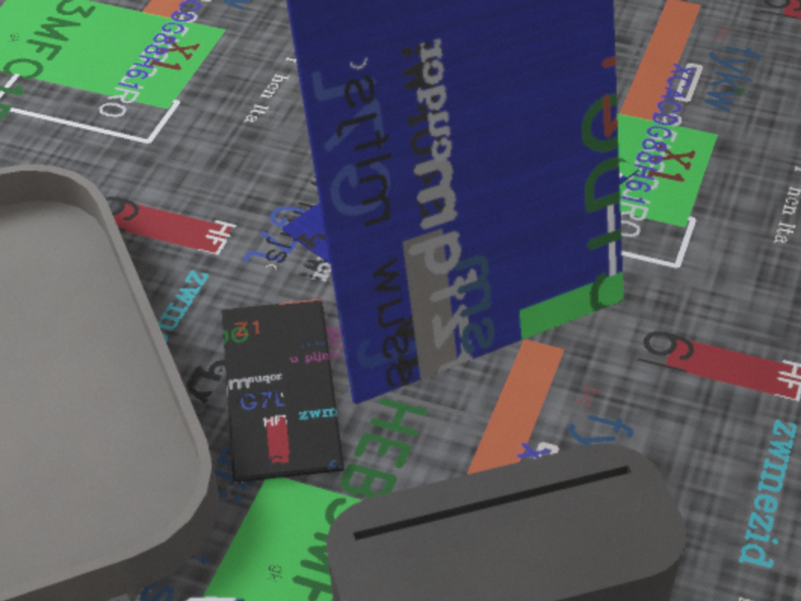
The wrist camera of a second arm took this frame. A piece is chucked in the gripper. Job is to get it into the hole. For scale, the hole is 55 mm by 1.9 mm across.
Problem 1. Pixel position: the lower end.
(494, 349)
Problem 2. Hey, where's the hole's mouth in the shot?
(494, 502)
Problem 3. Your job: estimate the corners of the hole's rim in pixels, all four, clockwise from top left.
(355, 532), (625, 465), (629, 473), (358, 539)
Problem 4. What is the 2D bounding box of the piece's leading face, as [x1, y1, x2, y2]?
[360, 302, 617, 402]
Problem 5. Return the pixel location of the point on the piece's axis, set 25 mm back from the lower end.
(480, 201)
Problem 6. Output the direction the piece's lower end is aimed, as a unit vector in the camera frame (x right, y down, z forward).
[0.12, 0.83, 0.54]
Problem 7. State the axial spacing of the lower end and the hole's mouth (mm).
40 mm
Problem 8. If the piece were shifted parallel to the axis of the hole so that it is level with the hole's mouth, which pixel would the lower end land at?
(486, 492)
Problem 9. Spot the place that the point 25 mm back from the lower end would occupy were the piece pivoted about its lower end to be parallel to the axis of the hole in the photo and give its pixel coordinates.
(501, 234)
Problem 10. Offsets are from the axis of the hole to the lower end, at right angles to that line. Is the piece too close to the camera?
No.
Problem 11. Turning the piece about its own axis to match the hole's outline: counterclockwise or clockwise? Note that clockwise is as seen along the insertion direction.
clockwise
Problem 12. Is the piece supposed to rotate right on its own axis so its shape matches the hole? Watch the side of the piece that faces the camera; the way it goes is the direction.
no
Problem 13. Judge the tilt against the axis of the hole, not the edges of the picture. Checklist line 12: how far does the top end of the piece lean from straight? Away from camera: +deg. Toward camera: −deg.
22°
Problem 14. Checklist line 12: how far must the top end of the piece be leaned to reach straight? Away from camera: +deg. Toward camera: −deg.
-22°
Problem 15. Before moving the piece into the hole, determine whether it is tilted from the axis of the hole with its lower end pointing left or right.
right
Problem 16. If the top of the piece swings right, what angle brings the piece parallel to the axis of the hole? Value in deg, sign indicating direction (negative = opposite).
8
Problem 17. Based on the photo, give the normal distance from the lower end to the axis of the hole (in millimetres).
3 mm
